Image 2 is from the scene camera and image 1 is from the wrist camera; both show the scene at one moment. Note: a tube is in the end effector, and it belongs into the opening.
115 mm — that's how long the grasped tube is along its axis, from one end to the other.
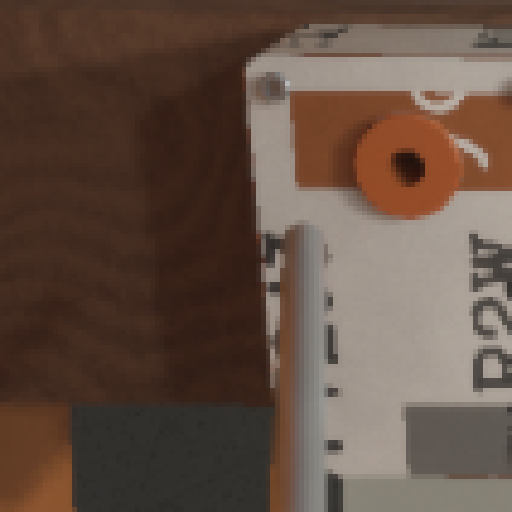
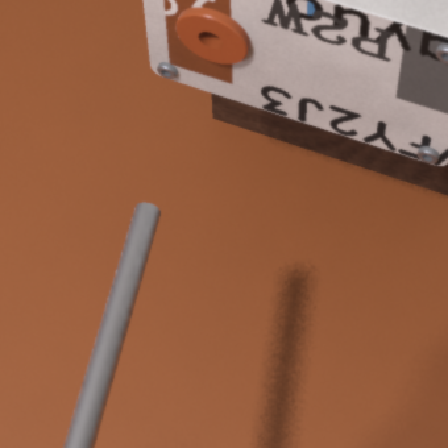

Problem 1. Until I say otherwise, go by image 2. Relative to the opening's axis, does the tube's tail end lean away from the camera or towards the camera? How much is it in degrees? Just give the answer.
12° towards

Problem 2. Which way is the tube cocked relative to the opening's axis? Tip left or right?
left

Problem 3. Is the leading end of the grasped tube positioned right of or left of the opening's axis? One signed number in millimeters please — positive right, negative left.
4.3

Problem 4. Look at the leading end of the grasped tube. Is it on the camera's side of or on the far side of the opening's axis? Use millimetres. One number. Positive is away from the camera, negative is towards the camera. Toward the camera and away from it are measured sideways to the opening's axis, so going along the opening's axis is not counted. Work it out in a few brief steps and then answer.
Image 2: tip at (147, 210), opening at (210, 40)
Image 1: tip at (304, 241), opening at (407, 168)
Let g be the gap along the axis, d the offset away from image 2's camera, and s the offset to the right in image 2
s ≈ 4.3 mm
In image 2 it looks 43.7 mm out along the axis: 0.85 g + 0.52 d = 43.7
In image 1 it looks -7.7 mm across the axis (right is positive): -0.96 d + 0.28 s = -7.7
Solving: g = 45.7 mm, d = 9.3 mm
Answer: 9.3
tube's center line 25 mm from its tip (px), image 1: (302, 318)
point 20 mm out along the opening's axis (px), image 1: (391, 193)
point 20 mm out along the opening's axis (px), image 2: (180, 103)
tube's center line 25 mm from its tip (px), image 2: (123, 294)
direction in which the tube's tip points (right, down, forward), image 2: [0.21, -0.77, 0.60]
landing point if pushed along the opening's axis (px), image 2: (217, 65)
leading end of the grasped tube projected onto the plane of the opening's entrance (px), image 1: (352, 176)
